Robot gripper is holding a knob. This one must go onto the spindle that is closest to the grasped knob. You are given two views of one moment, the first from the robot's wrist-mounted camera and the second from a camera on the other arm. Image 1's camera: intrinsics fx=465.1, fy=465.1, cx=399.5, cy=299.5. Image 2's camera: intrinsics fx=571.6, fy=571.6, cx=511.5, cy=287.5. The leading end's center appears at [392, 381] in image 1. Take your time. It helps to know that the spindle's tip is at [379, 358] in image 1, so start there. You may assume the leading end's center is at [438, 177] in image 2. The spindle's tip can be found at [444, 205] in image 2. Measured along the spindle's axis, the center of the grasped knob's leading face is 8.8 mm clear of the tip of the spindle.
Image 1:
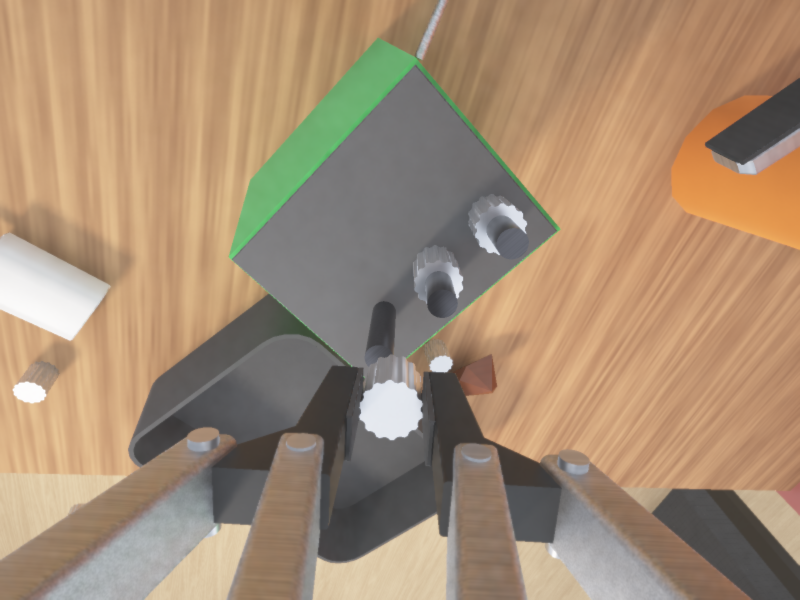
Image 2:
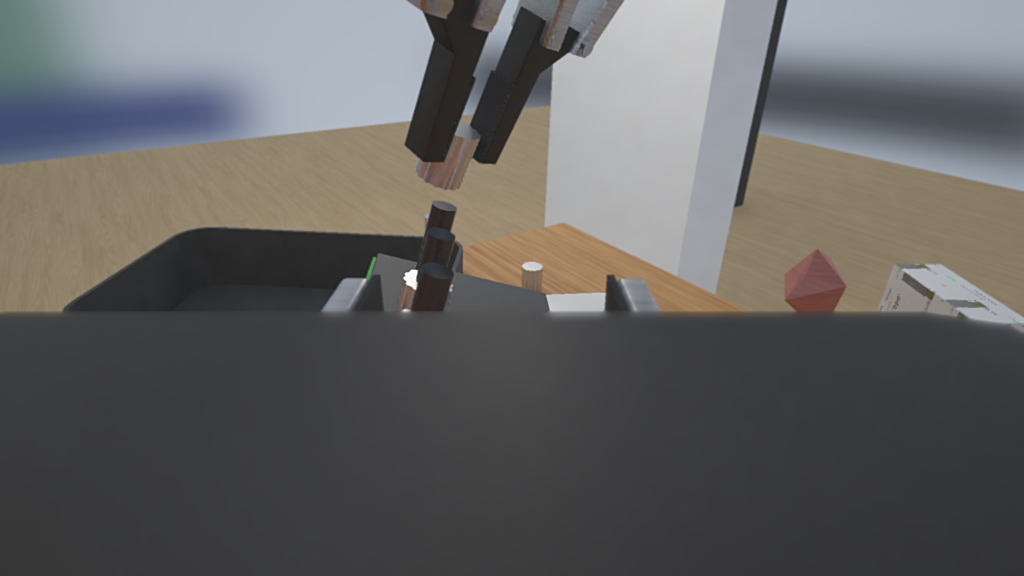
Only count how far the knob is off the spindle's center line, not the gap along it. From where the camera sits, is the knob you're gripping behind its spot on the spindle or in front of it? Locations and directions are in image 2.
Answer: In front
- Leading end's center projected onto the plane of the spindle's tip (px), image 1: [393, 364]
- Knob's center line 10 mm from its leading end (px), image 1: [391, 397]
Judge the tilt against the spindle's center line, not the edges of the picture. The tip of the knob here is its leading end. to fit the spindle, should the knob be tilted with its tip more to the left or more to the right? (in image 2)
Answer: right
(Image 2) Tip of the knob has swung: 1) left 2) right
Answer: 1
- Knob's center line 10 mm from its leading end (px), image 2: [449, 148]
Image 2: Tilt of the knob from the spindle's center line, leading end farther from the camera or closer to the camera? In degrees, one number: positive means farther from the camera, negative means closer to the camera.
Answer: 6
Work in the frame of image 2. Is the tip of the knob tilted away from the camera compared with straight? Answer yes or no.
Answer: yes
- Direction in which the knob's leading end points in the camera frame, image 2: [-0.40, 0.77, 0.49]
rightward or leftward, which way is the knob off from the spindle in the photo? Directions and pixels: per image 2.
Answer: leftward
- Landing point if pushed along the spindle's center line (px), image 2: [431, 204]
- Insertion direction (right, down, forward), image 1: [0.01, -0.37, 0.93]
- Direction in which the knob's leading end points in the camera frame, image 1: [0.01, -0.22, 0.97]
